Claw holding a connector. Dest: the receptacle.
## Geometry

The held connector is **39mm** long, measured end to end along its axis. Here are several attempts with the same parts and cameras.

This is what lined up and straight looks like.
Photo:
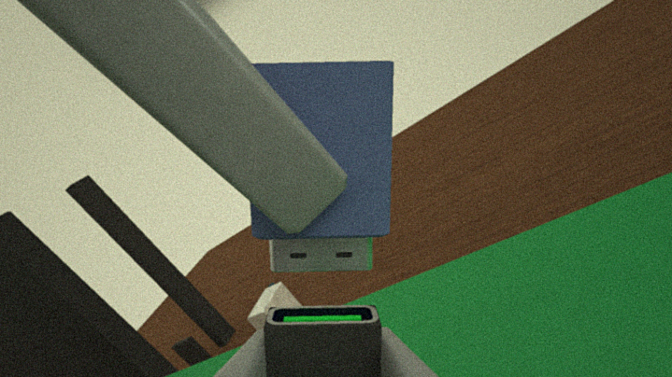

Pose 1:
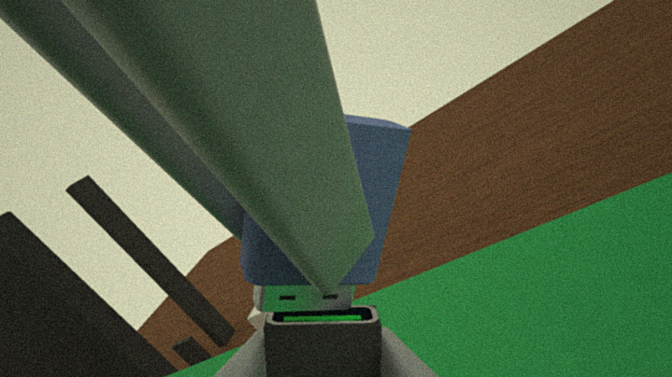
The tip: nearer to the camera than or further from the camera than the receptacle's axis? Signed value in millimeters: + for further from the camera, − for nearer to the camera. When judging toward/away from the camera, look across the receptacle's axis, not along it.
-0.3

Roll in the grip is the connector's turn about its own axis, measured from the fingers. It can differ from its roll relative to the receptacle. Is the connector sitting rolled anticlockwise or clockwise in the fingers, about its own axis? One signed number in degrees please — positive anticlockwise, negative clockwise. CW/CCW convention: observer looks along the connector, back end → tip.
-29
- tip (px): (302, 302)

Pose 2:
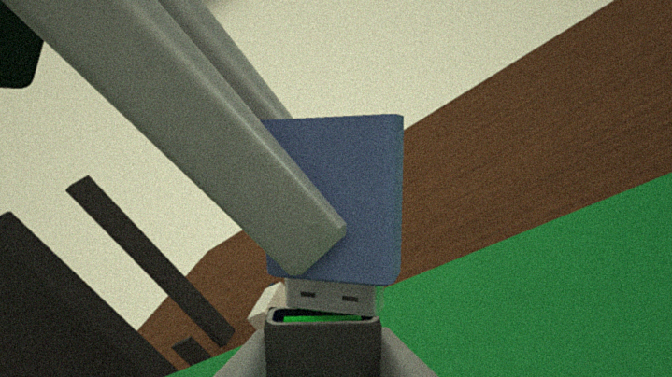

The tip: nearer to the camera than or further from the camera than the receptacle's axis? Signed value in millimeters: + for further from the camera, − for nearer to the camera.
0.1

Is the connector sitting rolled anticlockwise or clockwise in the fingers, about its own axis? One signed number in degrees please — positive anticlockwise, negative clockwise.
0
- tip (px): (333, 306)

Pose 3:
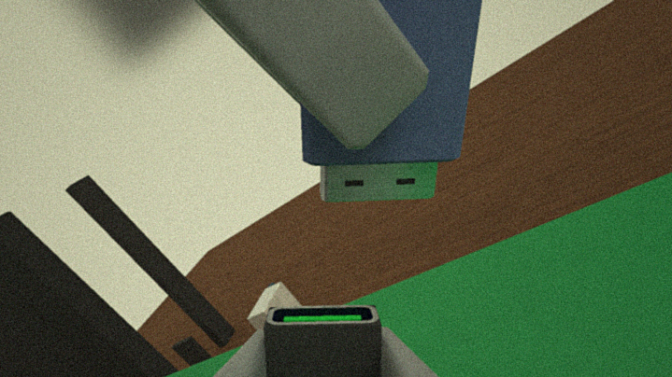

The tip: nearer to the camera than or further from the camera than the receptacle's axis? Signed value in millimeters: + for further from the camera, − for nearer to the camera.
-4.4

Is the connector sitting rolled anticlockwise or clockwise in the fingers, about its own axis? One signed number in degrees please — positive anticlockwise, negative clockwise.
2
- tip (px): (376, 194)

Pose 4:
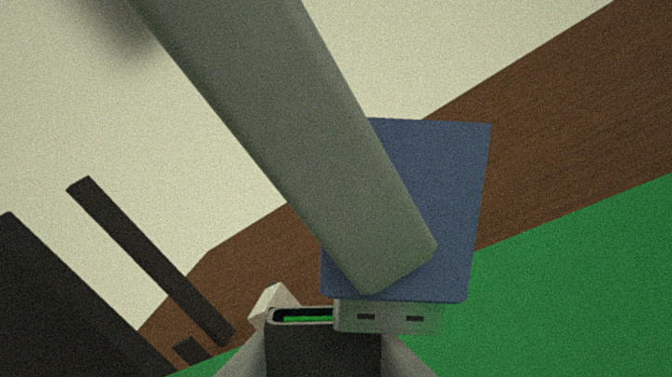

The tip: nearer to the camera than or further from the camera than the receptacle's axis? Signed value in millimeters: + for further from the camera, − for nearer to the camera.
-7.6

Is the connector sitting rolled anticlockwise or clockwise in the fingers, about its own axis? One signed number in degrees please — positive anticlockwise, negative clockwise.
0
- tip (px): (386, 327)

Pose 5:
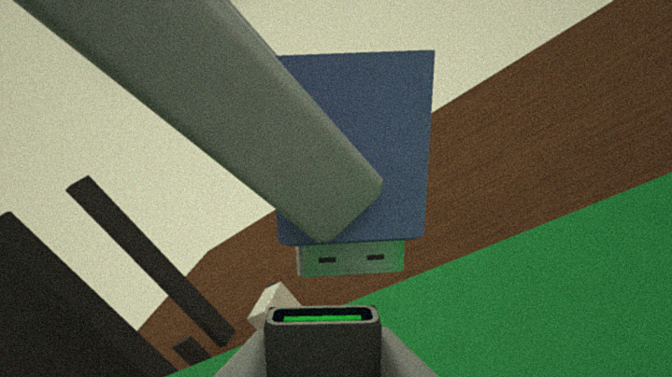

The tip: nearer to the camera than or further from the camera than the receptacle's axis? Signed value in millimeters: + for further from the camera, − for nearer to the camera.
-3.7

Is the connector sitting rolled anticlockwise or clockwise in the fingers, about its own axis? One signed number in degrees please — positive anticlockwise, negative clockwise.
2
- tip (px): (349, 268)
